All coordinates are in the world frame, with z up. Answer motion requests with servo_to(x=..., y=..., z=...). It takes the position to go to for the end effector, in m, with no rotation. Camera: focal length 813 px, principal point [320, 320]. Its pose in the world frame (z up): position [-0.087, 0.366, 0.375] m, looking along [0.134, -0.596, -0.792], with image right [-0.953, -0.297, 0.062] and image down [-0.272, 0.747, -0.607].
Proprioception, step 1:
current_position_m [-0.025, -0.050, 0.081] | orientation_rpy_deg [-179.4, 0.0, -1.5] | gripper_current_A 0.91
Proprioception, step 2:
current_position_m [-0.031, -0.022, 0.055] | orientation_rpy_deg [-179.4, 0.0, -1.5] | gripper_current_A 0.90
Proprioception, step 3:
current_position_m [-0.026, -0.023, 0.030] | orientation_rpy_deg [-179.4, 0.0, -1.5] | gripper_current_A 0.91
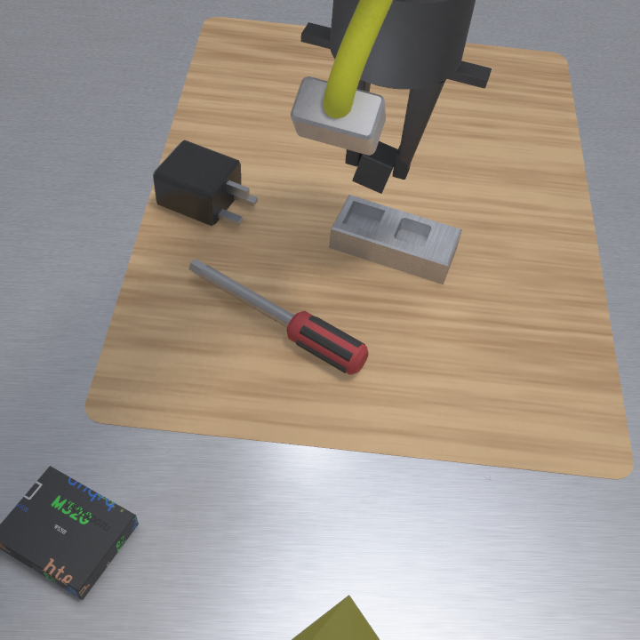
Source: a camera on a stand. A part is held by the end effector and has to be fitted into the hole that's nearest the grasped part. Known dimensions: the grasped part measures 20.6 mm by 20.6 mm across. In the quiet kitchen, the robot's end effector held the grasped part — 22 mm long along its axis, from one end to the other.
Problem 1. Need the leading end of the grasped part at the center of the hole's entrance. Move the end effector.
servo_to(x=-0.024, y=-0.028, z=-0.009)

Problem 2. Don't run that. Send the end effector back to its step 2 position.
servo_to(x=-0.031, y=-0.022, z=0.055)

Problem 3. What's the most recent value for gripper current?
0.91 A

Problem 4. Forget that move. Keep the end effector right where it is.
servo_to(x=-0.026, y=-0.023, z=0.030)
